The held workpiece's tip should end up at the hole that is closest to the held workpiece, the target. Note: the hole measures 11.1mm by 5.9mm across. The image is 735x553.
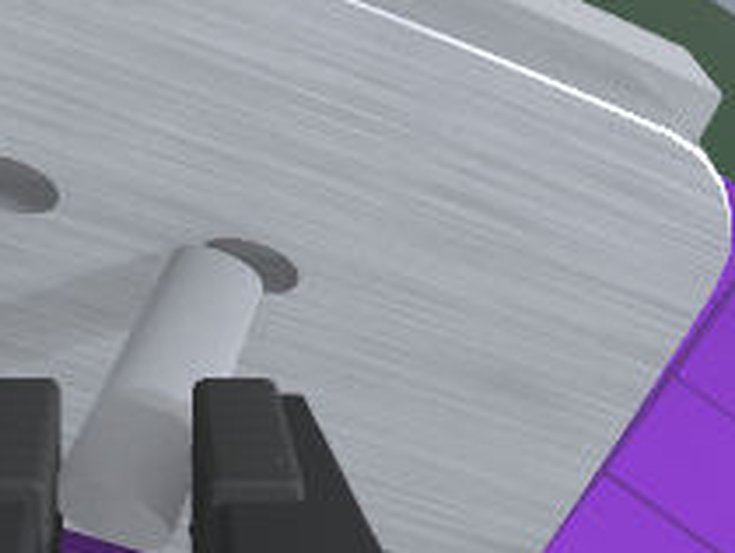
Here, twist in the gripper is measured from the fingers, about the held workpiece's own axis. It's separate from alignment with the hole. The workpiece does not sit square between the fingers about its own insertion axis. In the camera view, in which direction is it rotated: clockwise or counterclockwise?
Clockwise
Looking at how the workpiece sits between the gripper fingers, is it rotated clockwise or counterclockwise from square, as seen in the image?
Clockwise
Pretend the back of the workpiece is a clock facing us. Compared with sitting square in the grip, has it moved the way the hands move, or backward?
It has moved the way the hands move, 19°.
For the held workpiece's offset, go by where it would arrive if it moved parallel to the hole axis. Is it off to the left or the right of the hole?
left
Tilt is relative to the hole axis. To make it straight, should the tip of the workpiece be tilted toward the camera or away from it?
The tip should be tilted 5° toward the camera.
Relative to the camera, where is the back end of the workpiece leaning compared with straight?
Toward the camera
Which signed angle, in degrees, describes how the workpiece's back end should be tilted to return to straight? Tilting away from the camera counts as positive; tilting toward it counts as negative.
+5°
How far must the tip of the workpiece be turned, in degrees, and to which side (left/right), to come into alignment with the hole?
11 degrees, left
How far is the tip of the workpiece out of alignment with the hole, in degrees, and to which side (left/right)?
11 degrees, right
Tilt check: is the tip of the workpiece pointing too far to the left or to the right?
right
